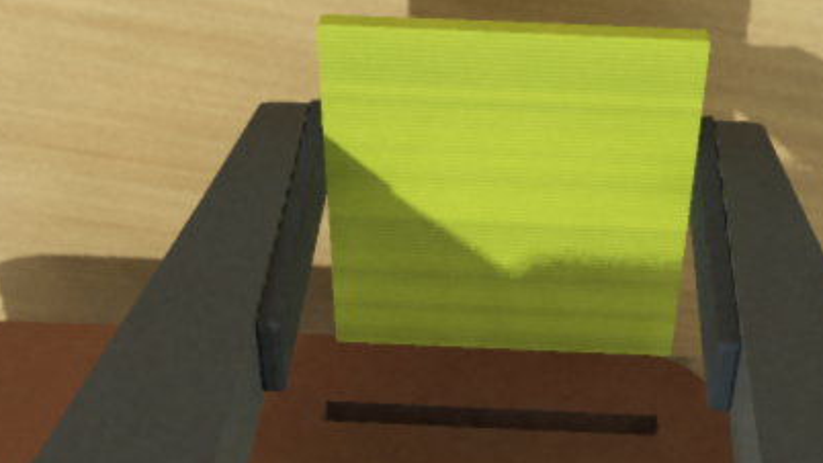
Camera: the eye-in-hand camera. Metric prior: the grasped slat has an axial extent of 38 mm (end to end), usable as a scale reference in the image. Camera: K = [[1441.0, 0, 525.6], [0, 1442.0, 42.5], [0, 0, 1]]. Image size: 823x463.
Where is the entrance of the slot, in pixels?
(490, 418)
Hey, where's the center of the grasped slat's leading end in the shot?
(503, 342)
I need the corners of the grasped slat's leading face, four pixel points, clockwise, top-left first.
(339, 327), (669, 342), (670, 357), (336, 342)
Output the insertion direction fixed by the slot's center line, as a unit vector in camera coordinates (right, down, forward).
[-0.03, 0.82, 0.57]
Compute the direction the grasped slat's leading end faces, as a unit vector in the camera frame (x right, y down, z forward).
[-0.03, 0.82, 0.57]
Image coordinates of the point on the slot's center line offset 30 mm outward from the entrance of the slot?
(496, 193)
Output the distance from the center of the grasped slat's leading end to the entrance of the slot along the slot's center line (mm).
7.7 mm
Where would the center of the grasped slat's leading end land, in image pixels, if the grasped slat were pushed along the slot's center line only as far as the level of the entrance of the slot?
(502, 394)
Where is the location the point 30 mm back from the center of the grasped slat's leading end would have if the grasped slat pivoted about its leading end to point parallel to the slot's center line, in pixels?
(511, 104)
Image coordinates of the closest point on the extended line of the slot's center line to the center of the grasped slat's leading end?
(492, 365)
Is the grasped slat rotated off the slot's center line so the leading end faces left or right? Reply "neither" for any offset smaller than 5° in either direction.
neither
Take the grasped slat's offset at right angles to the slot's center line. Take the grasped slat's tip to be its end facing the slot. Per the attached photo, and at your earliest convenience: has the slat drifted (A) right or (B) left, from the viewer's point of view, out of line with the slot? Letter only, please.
A
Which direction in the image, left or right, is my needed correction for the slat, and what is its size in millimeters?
Left, 1.1 mm
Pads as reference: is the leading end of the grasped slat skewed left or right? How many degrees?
0°
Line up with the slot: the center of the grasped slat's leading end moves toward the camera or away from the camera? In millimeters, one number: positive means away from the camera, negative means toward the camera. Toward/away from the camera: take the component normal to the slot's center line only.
-3.1
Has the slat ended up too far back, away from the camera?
Yes
